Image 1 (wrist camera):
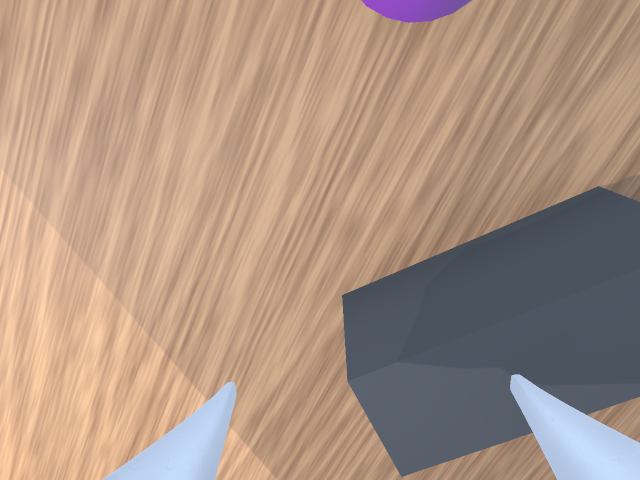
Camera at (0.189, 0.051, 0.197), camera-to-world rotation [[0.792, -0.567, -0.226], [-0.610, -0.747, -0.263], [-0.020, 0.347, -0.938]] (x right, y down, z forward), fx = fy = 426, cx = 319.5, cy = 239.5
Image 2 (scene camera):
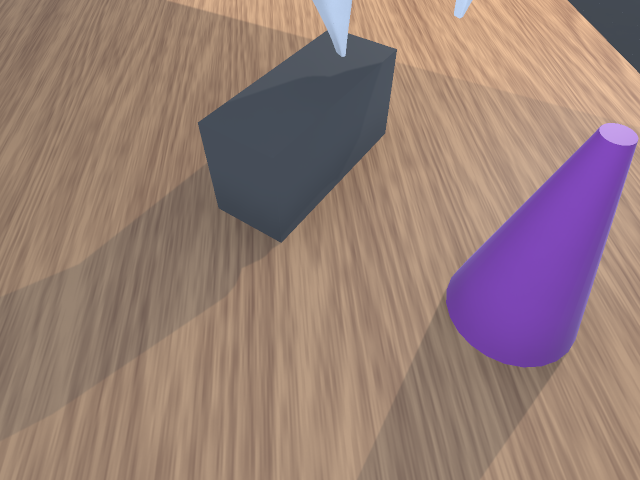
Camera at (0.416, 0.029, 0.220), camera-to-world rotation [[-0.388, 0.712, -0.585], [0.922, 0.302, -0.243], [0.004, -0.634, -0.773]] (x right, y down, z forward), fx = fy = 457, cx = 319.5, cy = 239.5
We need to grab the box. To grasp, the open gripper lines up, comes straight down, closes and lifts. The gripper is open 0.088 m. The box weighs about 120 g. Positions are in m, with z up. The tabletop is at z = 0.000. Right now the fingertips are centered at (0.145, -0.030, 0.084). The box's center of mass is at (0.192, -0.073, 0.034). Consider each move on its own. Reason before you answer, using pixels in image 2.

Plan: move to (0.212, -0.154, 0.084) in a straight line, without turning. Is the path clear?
Path of the gripper's tip: (402, 34) to (166, 44)
Height above the table: 0.084 m to 0.084 m
Nothing is in the way.
Answer: Yes

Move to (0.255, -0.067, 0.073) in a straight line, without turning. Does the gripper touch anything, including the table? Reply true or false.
Path of the gripper's tip: (402, 34) to (266, 139)
Height above the table: 0.084 m to 0.073 m
Nothing is in the way.
Answer: false

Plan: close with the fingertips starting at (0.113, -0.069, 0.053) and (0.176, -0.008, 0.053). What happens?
Open fingertips: (356, 46) and (414, 115)
Their height above the table: 0.053 m
Way in: clear.
The fingers overlap it by 0.015 m from their tips.
They meet a corner or a slope.
That's too steep for friction to hold.
Answer: It slips out as the fingers close.

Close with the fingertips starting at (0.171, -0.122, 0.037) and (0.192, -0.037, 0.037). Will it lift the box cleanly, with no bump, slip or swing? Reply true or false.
Open fingertips: (255, 91) and (360, 139)
Their height above the table: 0.037 m
Way in: clear.
The fingers overlap it by 0.031 m from their tips.
Width at the pads: 0.052 m
Once gripped, the pads press on it head-on.
Weight: about 120 g
Center of mass: (307, 128), 0.009 m horizontally from the middle of where it's gripped
The pads can hold that.
Answer: true
